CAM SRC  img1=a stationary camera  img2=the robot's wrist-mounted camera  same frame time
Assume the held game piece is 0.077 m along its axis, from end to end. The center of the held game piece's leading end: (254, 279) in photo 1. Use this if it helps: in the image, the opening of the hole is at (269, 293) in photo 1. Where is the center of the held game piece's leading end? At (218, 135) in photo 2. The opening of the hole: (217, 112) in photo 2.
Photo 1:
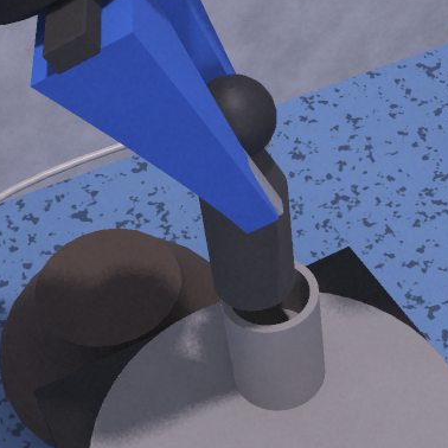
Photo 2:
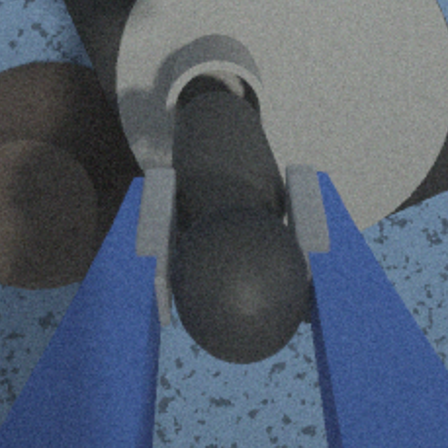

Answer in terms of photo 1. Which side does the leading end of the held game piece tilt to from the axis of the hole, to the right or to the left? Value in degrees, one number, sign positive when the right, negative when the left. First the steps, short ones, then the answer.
Leading end at (254, 279)
50 mm back along its center line: (239, 162)
If it were straight, that would be at (237, 157)
The difference has a component of 1.8 px to the right
At about 3.71 px/mm, that's 1.8 / 3.71 = 0.5 mm
Its rear end leans asin(0.5 / 50) = 1° that way, so its leading end points to the left
Answer: -1

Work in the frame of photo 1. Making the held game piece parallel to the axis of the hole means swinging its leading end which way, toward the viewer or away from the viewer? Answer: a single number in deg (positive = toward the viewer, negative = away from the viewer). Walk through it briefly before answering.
If it were straight, the held game piece would be seen about 41° from end-on
It's seen about 39° from end-on
Its rear end leans 41 - 39 = 2° toward the viewer, so its leading end points away from the viewer
Answer: 2

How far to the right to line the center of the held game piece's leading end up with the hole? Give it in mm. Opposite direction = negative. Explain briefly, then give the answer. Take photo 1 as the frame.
Leading end at (254, 279), hole at (269, 293)
Gap along the axis ≈ 7.2 mm
Pushed straight in, it lands at (256, 294)
Its miss has a component of 12.7 px to the left
Scale that way ≈ 3.24 px/mm
Offset = 12.7 / 3.24 = 3.9 mm
Answer: 3.9
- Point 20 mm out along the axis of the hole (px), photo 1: (263, 249)
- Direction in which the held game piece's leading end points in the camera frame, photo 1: [0.08, 0.69, 0.72]
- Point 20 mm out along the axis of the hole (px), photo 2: (218, 138)
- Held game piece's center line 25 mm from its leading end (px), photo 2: (223, 172)
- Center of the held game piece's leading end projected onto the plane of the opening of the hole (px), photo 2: (217, 126)
